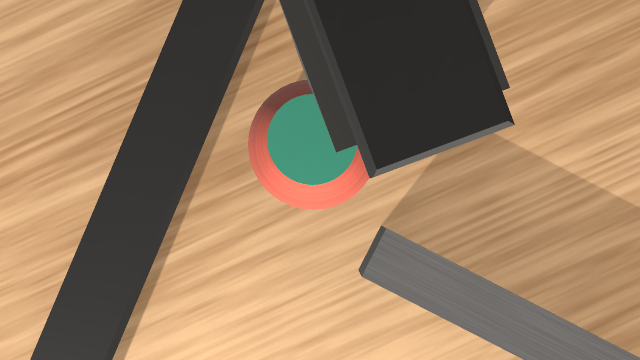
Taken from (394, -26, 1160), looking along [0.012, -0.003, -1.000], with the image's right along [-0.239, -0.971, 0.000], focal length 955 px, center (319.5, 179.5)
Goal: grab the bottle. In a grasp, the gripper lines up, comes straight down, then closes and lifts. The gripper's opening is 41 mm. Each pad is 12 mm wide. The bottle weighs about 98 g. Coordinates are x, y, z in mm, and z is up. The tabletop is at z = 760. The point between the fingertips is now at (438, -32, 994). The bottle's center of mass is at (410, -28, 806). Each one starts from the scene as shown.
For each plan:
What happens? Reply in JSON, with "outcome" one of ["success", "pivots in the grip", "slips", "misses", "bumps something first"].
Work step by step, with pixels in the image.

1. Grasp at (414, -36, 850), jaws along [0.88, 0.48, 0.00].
Open fingertips: (291, 77) and (377, 170)
Their height above the table: 90 mm
Way in: clear.
The fingers overlap it by 16 mm from their tips.
Width at the pads: 26 mm
Once gripped, the pads press on it about 10° from head-on.
Weight: about 98 g
Center of mass: (313, 148), 10 mm horizontally from the middle of where it's gripped
The pads can hold that.
Answer: {"outcome": "success"}

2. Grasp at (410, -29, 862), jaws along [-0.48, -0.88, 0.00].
Open fingertips: (253, 121) and (381, 155)
Their height above the table: 102 mm
Way in: clear.
The fingers overlap it by 4 mm from their tips.
Width at the pads: 27 mm
Once gripped, the pads press on it head-on.
Weight: about 98 g
Center of mass: (313, 148), 1 mm horizontally from the middle of where it's gripped
The pads can hold that.
Answer: {"outcome": "success"}

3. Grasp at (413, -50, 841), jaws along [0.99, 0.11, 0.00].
Open fingertips: (353, 62) and (396, 177)
Their height above the table: 81 mm
Way in: clear.
The fingers overlap it by 3 mm from their tips.
They meet a corner or a slope.
That's too steep for friction to hold.
Answer: {"outcome": "slips"}

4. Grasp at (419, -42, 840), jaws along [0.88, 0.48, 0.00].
Open fingertips: (307, 62) and (390, 152)
Their height above the table: 80 mm
Way in: clear.
The fingers overlap it by 26 mm from their tips.
They meet a corner or a slope.
That's too steep for friction to hold.
Answer: {"outcome": "slips"}

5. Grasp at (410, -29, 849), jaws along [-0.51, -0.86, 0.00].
Open fingertips: (254, 122) and (375, 159)
Their height above the table: 89 mm
Way in: clear.
The fingers overlap it by 17 mm from their tips.
Width at the pads: 27 mm
Once gripped, the pads press on it head-on.
Weight: about 98 g
Center of mass: (313, 148), 1 mm horizontally from the middle of where it's gripped
The pads can hold that.
Answer: {"outcome": "success"}
